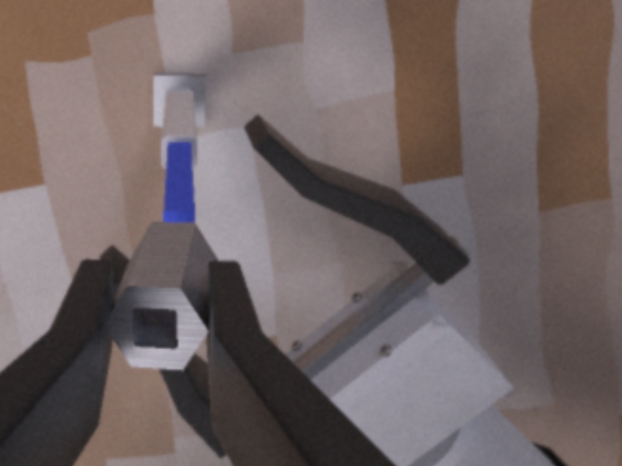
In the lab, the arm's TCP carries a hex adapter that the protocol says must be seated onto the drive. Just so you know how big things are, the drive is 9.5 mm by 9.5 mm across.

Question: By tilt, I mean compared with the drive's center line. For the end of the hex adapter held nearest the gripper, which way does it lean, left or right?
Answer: left
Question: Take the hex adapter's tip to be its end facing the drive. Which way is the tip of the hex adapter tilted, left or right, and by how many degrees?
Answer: Right, 7 degrees
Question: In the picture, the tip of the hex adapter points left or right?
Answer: right
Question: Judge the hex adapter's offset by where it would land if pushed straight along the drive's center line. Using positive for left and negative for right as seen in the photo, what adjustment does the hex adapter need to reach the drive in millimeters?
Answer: -1.2 mm
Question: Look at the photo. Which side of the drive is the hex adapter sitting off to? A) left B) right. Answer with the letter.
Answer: A
